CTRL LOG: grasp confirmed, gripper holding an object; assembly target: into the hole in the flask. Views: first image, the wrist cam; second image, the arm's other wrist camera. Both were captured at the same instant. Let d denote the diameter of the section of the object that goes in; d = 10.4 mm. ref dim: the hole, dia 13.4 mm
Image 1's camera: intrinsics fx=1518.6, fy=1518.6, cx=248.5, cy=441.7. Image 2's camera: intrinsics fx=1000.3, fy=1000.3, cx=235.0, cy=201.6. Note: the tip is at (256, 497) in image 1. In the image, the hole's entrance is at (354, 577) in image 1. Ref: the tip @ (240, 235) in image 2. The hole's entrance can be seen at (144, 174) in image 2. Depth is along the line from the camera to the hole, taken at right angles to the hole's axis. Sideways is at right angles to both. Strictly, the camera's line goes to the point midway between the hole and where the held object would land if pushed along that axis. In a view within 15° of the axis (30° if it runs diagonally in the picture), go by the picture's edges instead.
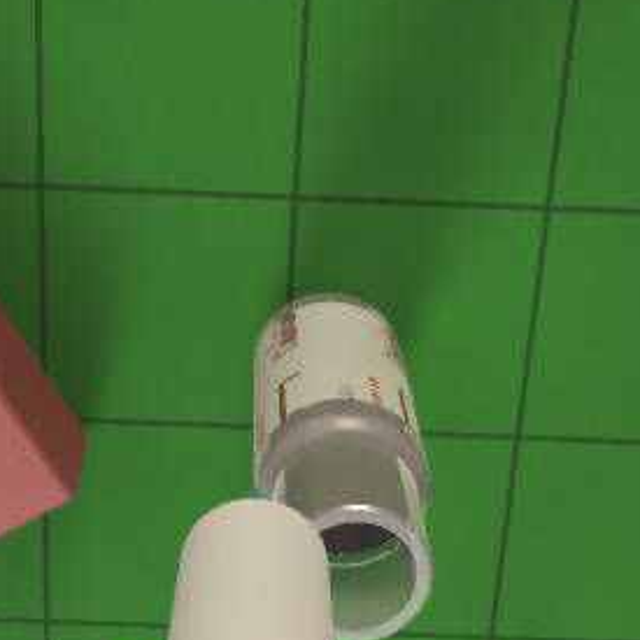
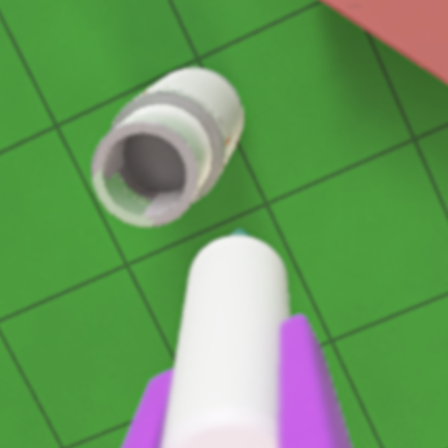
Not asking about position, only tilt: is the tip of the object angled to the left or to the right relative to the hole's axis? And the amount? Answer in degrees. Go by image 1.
right, 1°

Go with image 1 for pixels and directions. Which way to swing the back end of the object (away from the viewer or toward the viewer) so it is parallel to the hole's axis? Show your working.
If it were straight, the object would be seen about 27° from end-on
It's seen about 21° from end-on
Its back end leans 27 - 21 = 6° toward the viewer, so its tip points away from the viewer
Answer: away

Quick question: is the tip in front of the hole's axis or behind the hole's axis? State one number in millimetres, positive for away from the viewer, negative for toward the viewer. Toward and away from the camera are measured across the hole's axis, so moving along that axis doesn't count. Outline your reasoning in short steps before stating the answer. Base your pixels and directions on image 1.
Image 1: tip at (256, 497), hole at (354, 577)
Image 2: tip at (240, 235), hole at (144, 174)
Let g be the gap along the axis, d the offset away from image 1's camera, and s the offset to the right in image 1
s ≈ -9.3 mm
In image 1 it looks -8.9 mm out along the axis: 0.51 g + 0.86 d + 0.05 s = -8.9
In image 2 it looks 16.7 mm across the axis (right is positive): -0.96 d - 0.28 s = 16.7
Solving: g = 8.2 mm, d = -14.7 mm
Answer: -14.7

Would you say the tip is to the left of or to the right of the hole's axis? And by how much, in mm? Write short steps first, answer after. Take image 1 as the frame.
Tip at (256, 497), hole at (354, 577)
Gap along the axis ≈ 8.1 mm
Pushed straight in, it lands at (256, 461)
Its miss has a component of 88.8 px to the left
Scale that way ≈ 9.51 px/mm
Offset = 88.8 / 9.51 = 9.3 mm
Answer: left, 9.3 mm
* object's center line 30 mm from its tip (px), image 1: (251, 631)
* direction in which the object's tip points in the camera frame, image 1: [0.02, -0.32, 0.95]
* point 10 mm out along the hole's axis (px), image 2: (132, 188)
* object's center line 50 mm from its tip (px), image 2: (232, 409)
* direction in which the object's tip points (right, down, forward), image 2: [0.02, -0.32, 0.95]
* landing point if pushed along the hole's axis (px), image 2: (244, 222)

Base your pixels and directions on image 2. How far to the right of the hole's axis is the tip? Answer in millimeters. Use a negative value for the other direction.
17.3

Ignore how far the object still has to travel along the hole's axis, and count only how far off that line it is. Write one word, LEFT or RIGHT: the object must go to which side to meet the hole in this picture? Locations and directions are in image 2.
LEFT
